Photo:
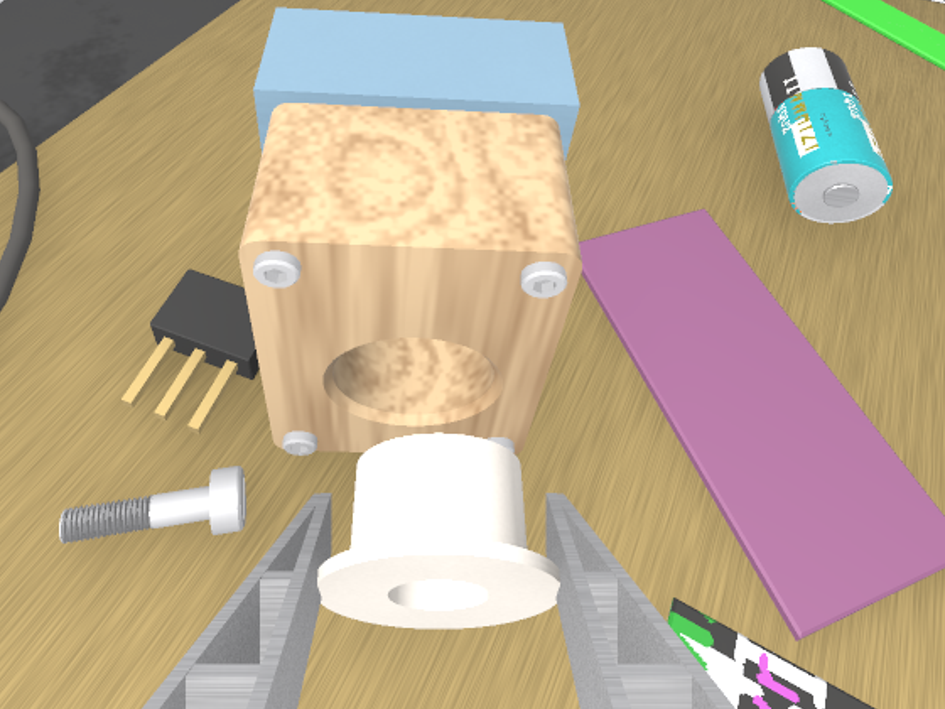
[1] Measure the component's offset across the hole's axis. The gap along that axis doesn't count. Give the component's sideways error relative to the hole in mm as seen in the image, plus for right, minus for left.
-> +4.6 mm

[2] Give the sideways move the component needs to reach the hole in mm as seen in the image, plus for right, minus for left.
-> -4.6 mm

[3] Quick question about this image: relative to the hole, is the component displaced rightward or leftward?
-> It's displaced rightward.

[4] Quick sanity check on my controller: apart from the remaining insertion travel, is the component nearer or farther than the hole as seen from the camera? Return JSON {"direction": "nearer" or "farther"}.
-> {"direction": "farther"}
